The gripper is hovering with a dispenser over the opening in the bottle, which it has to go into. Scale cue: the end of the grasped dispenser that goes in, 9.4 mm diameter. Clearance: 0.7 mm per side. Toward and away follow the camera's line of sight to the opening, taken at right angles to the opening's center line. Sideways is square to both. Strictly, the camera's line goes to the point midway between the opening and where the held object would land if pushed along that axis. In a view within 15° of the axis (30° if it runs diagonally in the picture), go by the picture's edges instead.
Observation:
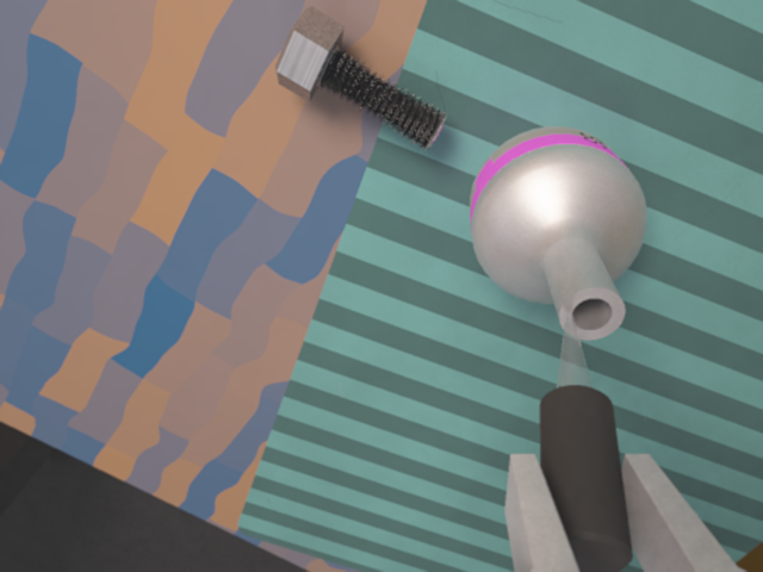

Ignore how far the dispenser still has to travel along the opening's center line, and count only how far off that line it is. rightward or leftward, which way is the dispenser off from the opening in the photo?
leftward
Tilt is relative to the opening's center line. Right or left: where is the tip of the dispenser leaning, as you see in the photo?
right
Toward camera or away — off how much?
3.1 mm toward the camera.
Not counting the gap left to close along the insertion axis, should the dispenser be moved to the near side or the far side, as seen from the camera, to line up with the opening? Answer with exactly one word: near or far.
far
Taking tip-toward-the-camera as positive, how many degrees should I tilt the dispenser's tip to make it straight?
-6.5 degrees
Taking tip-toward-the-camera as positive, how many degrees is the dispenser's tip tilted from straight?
6.5 degrees
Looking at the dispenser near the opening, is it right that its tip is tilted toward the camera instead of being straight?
Yes
